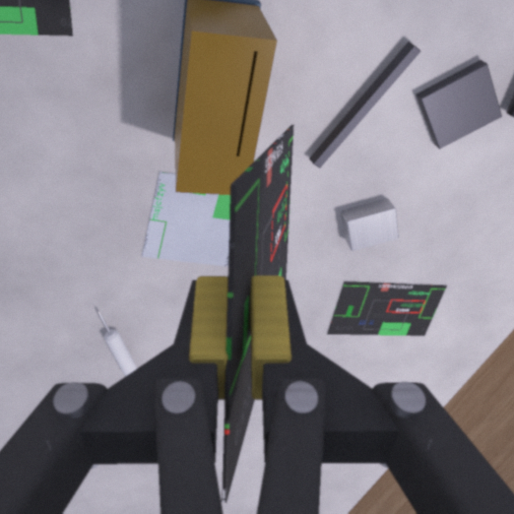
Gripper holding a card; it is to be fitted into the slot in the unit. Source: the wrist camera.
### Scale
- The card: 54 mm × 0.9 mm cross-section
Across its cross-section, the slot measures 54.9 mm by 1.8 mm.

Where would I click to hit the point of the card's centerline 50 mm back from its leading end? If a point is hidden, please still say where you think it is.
[264, 266]
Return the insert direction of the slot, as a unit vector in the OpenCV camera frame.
[-0.13, -0.54, 0.83]
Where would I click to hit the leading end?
[288, 207]
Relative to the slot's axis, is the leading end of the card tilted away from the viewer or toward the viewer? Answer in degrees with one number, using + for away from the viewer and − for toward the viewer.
+27
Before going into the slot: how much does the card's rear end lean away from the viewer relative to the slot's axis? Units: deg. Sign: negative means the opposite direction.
-27
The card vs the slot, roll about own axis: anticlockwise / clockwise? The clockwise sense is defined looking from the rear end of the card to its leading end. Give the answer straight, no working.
Anticlockwise
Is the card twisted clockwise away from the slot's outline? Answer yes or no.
No
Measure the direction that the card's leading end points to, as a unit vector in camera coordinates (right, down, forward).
[0.19, -0.17, 0.97]
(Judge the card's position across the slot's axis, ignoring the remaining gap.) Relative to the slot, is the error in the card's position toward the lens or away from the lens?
Toward the lens
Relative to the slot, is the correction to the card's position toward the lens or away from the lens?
Away from the lens
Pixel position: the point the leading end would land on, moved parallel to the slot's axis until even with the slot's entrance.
[252, 95]
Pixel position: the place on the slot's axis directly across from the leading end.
[279, 222]
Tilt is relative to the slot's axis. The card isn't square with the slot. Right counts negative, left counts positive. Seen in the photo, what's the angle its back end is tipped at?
11°
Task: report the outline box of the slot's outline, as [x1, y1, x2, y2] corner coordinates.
[236, 52, 257, 155]
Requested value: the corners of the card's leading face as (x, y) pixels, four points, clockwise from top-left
[291, 128], [294, 128], [286, 282], [283, 282]
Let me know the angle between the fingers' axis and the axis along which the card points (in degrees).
28 degrees
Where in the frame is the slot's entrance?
[246, 106]
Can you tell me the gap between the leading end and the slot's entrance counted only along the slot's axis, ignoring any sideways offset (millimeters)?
84.8 mm
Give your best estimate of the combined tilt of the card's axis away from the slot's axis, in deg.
29 degrees
